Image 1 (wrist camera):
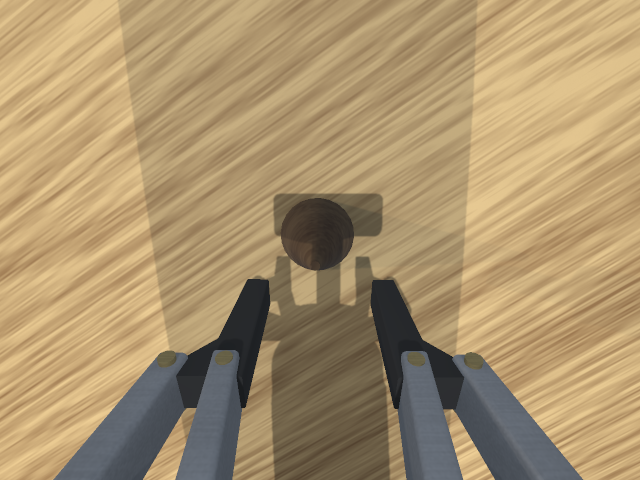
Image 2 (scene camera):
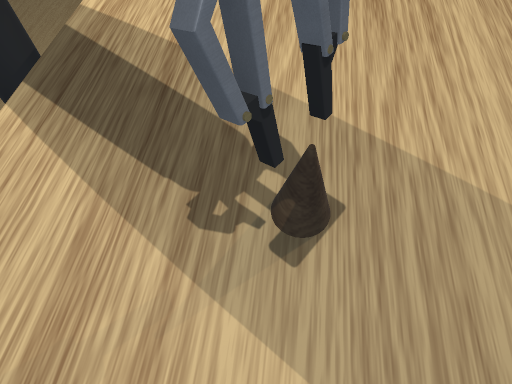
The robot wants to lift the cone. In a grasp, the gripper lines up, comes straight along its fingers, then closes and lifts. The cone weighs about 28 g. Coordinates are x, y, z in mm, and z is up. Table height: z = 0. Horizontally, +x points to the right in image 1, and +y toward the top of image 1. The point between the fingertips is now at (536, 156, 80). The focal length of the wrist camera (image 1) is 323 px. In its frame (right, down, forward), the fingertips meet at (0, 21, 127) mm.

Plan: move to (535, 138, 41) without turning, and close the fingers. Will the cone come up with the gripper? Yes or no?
No

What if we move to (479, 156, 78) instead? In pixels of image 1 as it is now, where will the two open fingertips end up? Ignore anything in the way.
(127, 290) and (227, 290)

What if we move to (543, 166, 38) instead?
(296, 246) and (373, 246)

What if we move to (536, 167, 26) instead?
(284, 240) and (356, 240)

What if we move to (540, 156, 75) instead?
(281, 288) and (379, 288)
